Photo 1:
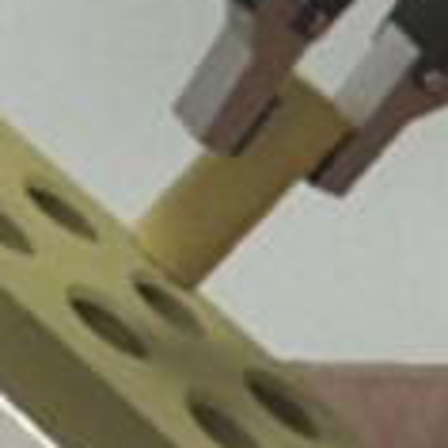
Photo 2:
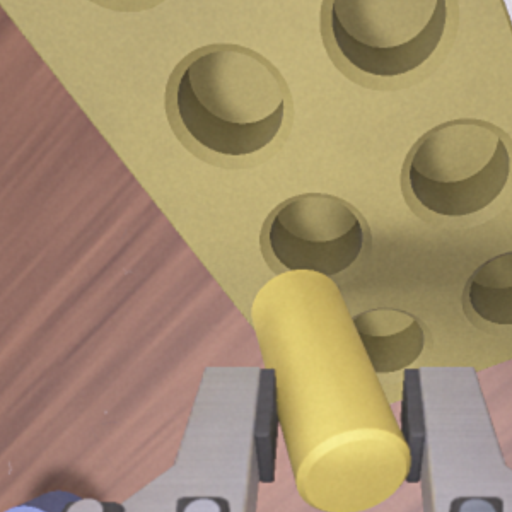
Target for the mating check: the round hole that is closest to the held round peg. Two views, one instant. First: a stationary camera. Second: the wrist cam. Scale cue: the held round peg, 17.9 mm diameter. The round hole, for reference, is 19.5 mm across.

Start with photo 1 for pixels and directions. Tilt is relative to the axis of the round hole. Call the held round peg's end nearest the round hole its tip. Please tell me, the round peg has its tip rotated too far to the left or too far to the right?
Too far to the left.

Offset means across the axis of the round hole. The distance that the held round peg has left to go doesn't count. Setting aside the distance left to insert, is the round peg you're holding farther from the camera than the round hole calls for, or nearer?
Nearer

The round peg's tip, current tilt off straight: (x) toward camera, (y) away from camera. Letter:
x

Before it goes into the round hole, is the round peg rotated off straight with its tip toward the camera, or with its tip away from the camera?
It's rotated with its tip toward the camera.
